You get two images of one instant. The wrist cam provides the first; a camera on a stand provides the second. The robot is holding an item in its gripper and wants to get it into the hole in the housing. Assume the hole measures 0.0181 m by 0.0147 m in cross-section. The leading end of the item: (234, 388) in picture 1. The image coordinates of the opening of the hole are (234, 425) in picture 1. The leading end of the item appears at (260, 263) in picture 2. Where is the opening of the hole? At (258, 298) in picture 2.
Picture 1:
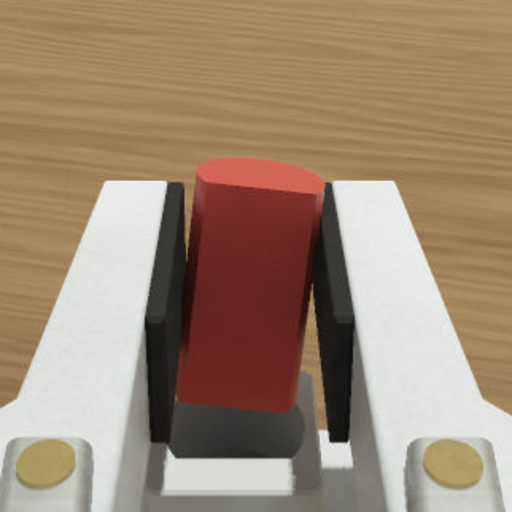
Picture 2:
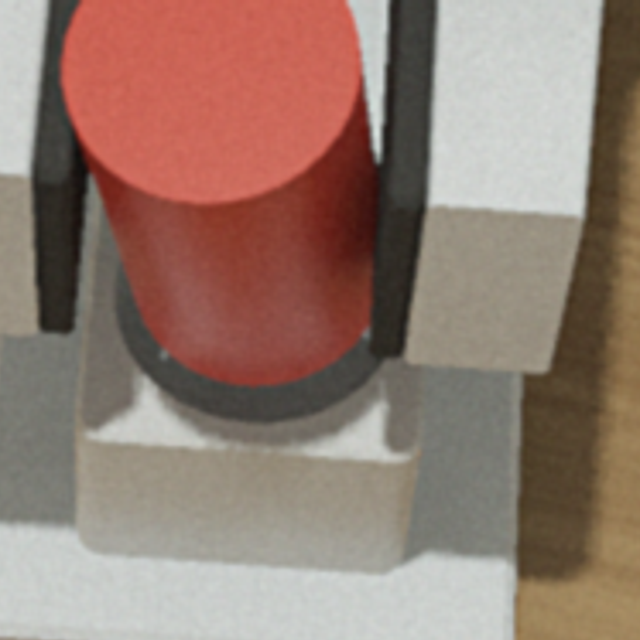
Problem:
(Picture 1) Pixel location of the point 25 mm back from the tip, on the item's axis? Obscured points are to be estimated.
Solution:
(257, 202)

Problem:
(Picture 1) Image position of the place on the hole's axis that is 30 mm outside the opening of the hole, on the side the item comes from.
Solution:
(233, 223)

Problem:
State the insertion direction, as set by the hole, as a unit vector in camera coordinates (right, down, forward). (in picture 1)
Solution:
[0.00, 0.94, 0.34]

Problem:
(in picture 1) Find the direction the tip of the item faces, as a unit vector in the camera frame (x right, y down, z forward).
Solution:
[-0.12, 0.98, 0.16]

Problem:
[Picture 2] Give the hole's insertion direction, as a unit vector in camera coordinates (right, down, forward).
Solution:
[-0.03, 0.39, 0.92]

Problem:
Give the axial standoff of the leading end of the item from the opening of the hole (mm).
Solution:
5.3 mm

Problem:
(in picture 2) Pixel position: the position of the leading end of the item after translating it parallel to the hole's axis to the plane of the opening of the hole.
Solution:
(256, 308)

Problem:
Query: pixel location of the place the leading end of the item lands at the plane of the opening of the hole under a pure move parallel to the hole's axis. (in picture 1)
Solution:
(235, 421)

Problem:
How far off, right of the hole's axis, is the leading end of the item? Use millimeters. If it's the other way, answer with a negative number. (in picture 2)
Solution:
0.0

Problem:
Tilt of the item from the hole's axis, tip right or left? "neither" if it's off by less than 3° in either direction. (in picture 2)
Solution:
Right

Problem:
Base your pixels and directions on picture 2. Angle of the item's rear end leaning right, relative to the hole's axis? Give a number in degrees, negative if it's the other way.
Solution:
-6.7

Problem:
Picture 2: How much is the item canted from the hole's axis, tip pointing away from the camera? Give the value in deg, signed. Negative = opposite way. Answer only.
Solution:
11.1

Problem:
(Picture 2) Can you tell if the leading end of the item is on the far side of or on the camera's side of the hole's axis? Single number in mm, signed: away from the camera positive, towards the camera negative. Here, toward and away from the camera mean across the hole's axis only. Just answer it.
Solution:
-0.8

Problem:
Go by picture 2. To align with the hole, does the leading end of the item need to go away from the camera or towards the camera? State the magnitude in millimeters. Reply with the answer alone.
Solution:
Away, 0.8 mm
